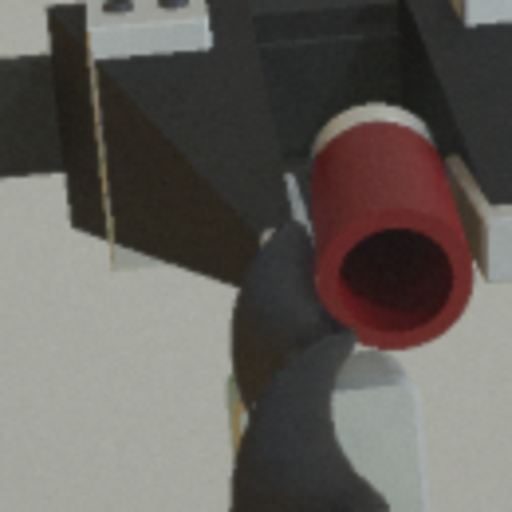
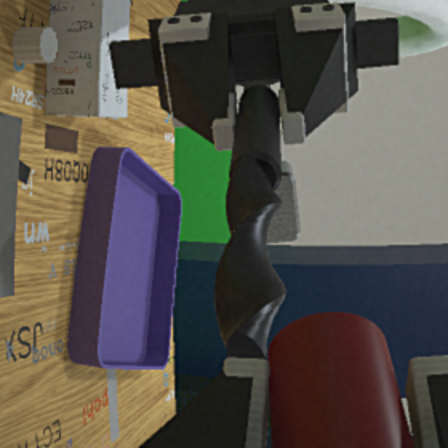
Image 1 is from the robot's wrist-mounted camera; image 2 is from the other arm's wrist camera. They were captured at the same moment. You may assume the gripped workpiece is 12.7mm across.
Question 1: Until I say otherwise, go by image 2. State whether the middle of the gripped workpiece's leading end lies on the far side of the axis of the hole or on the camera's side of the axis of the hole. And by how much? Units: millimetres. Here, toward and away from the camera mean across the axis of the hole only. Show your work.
Image 2: leading end at (247, 361), hole at (327, 354)
Image 1: leading end at (288, 273), hole at (395, 281)
Let g be the gap along the axis, d the offset away from image 2's camera, and s the offset to the right in image 2
s ≈ -11.8 mm
In image 2 it looks 0.4 mm out along the axis: 0.72 g - 0.69 d - 0.06 s = 0.4
In image 1 it looks -2.9 mm out along the axis: 0.43 g - 0.89 d + 0.13 s = -2.9
Solving: g = 1.9 mm, d = 2.5 mm
Answer: 2.5 mm to the far side
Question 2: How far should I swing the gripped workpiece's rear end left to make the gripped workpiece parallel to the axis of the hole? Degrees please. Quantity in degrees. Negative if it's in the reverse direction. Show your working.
Leading end at (247, 361)
50 mm back along its center line: (254, 202)
If it were straight, that would be at (248, 195)
The difference has a component of 5.1 px right
At about 4.56 px/mm, that's 5.1 / 4.56 = 1.1 mm
Its rear end leans asin(1.1 / 50) = 1° that way, so its leading end points left
Answer: 1
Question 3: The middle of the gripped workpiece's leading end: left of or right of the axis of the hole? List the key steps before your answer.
Leading end at (247, 361), hole at (327, 354)
Gap along the axis ≈ 1.8 mm
Pushed straight in, it lands at (248, 370)
Its miss has a component of 80.6 px left
Scale that way ≈ 6.82 px/mm
Offset = 80.6 / 6.82 = 11.8 mm
Answer: left
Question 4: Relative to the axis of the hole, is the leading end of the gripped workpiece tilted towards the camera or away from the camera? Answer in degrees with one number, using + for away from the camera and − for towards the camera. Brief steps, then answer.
Leading end at (247, 361)
50 mm back along its center line: (254, 202)
If it were straight, that would be at (248, 195)
The difference has a component of 7.2 px away from the camera
At about 3.85 px/mm, that's 7.2 / 3.85 = 1.9 mm
Its rear end leans asin(1.9 / 50) = 2° that way, so its leading end points towards the camera
Answer: -2
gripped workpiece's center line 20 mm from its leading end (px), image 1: (295, 352)
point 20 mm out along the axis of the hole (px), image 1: (411, 366)
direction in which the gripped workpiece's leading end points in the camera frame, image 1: [-0.05, -0.22, 0.98]
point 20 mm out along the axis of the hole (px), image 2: (315, 273)
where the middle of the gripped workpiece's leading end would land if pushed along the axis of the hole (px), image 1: (288, 266)
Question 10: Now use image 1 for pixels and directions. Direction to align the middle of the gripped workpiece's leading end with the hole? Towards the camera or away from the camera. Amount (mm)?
3.2 mm away
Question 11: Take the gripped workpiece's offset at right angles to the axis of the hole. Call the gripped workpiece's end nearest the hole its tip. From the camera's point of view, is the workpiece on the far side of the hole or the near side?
The near side
